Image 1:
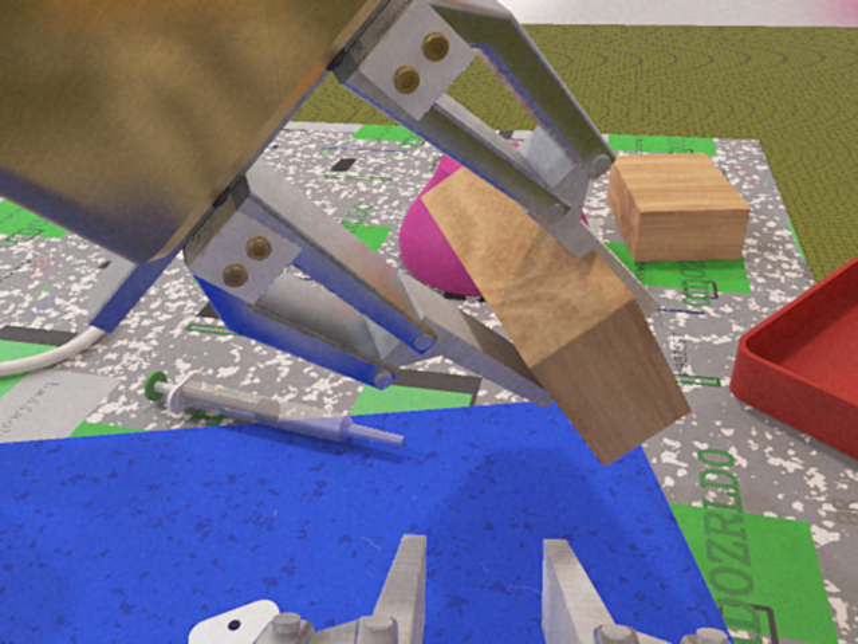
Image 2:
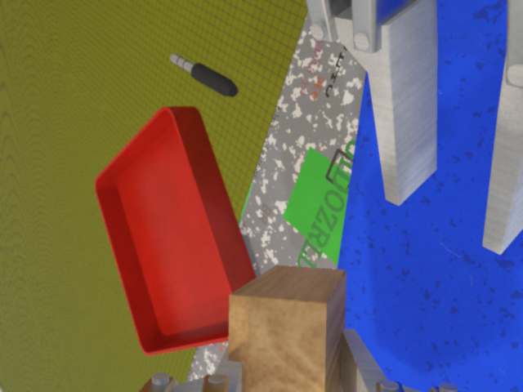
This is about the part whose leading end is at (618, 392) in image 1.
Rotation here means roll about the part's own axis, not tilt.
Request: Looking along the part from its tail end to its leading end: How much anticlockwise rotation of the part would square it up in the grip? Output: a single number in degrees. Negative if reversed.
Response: -14

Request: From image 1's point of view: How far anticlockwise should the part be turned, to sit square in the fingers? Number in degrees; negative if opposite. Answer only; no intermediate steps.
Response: 14
